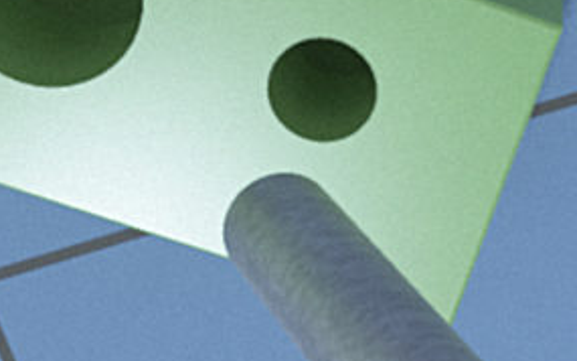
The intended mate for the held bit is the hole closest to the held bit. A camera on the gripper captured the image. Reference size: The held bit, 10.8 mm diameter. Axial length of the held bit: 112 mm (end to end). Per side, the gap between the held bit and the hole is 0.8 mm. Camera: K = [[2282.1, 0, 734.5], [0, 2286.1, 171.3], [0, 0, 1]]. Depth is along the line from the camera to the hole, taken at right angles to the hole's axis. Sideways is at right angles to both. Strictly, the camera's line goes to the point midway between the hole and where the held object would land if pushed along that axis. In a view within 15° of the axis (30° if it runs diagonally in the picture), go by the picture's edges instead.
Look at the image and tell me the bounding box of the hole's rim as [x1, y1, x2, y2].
[266, 37, 377, 142]

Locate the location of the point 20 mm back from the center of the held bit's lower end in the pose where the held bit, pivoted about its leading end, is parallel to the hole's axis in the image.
[249, 300]

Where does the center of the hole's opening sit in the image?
[322, 90]

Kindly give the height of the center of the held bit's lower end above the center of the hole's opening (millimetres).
45.3

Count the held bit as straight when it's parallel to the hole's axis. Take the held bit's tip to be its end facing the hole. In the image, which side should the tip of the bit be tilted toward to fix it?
Right

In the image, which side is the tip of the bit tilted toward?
Left

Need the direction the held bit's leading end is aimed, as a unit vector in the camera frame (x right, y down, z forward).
[-0.45, -0.32, 0.83]

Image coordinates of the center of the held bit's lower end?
[276, 222]

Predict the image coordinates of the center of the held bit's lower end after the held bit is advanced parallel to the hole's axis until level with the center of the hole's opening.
[321, 90]

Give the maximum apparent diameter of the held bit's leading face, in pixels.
93

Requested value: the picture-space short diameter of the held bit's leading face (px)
82
